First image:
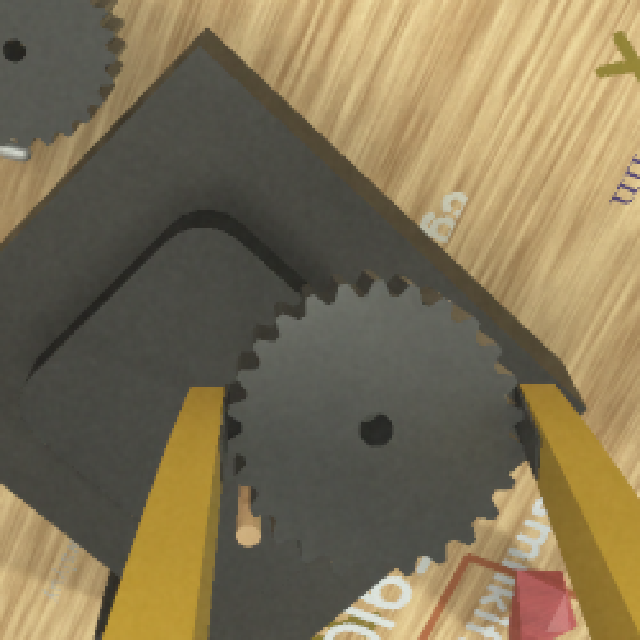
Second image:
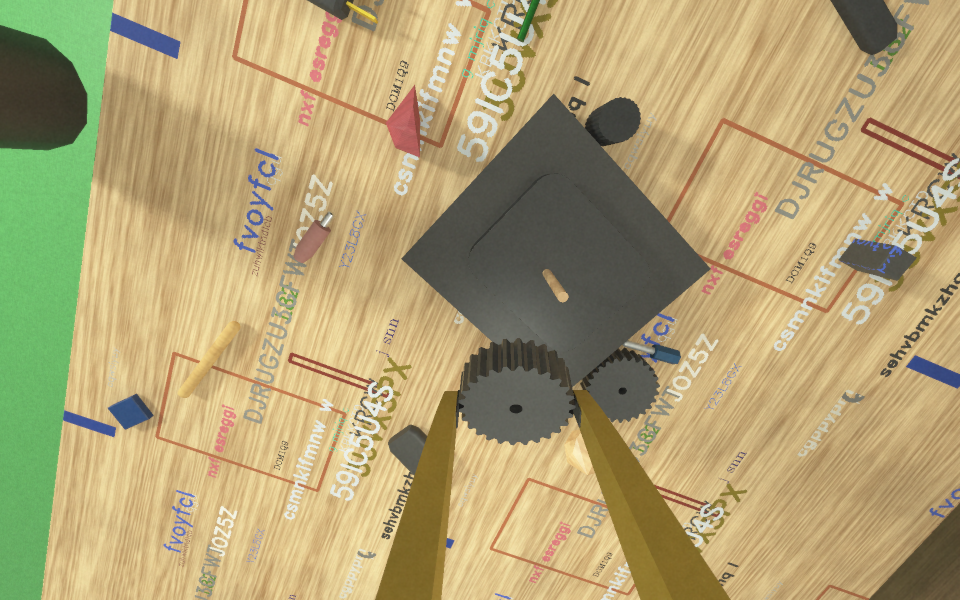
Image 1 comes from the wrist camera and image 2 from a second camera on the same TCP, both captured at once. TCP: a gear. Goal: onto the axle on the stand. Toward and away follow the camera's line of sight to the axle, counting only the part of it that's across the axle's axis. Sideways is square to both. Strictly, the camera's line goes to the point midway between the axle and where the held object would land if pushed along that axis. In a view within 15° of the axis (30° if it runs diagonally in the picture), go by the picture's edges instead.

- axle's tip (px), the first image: x=248, y=535
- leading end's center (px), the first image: x=364, y=406
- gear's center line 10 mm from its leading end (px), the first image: x=370, y=419
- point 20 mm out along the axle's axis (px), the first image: x=244, y=603
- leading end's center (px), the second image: x=514, y=379
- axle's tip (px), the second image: x=562, y=297
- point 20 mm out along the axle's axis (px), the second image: x=571, y=310
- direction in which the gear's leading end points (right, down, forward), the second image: [0.05, -0.57, 0.82]
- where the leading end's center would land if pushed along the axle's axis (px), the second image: x=513, y=368
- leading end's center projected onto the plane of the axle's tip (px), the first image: x=360, y=376

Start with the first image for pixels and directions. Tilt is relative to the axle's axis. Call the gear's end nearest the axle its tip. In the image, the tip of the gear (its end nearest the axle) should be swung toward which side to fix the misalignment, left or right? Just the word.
right

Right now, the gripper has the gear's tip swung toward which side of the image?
Left

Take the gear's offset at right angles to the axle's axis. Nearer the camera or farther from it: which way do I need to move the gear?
Farther from it.

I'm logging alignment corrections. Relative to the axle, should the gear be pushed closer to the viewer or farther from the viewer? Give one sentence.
It should be pushed farther from the viewer.

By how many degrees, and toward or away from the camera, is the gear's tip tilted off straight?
17 degrees, away from the camera.

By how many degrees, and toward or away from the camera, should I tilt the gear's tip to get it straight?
17 degrees, toward the camera.
